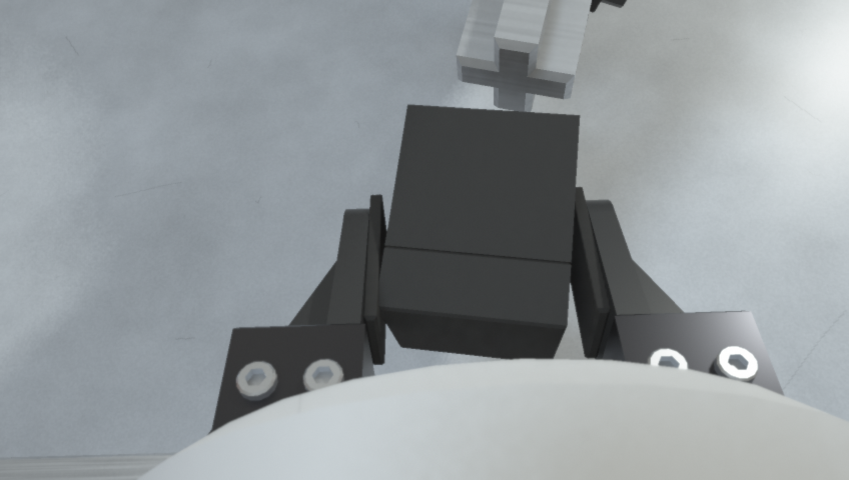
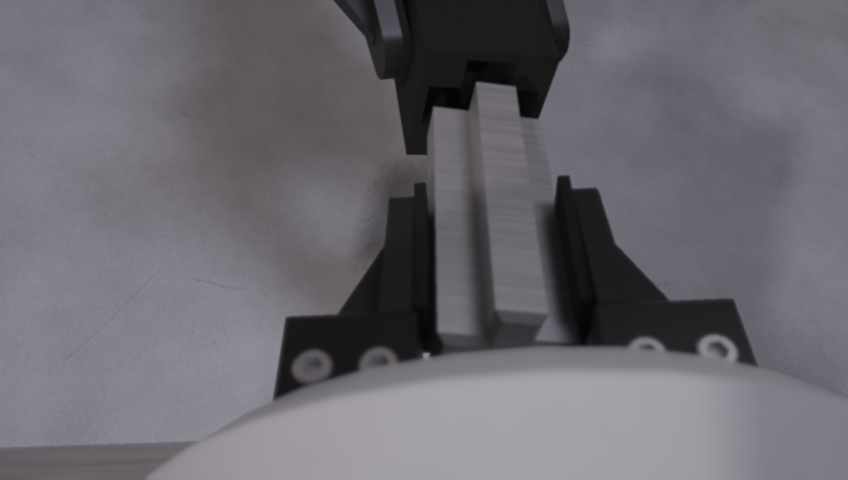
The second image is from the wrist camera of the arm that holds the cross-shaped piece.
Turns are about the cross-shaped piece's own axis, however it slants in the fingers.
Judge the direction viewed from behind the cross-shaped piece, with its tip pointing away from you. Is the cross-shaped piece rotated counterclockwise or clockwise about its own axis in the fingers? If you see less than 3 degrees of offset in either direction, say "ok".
Clockwise
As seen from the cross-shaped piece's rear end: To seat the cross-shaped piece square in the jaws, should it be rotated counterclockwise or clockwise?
Counterclockwise
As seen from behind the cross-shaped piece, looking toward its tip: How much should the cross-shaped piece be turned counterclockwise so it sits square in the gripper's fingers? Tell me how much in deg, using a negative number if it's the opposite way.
13
